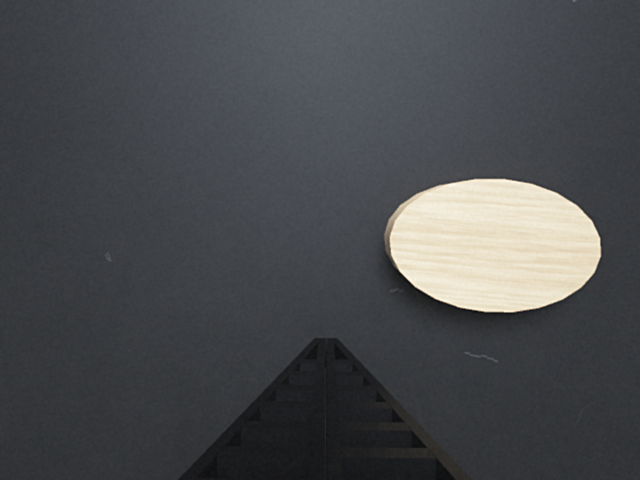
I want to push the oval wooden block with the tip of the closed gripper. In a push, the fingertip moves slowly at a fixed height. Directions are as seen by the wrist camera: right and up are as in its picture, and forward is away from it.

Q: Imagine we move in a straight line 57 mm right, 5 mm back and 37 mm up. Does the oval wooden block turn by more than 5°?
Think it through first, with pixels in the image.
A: The push goes from (326, 344) to (460, 261).
In the image, it goes mostly right.
The center of mass is at (487, 244).
The push's line passes through the center of mass.
Pushing right, through the center of mass, slides it with almost no turn.
Answer: No.

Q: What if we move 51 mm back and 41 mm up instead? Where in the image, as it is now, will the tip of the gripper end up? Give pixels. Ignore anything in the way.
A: (328, 257)

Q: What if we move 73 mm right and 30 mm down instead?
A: (491, 413)

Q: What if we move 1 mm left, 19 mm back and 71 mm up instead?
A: (324, 175)
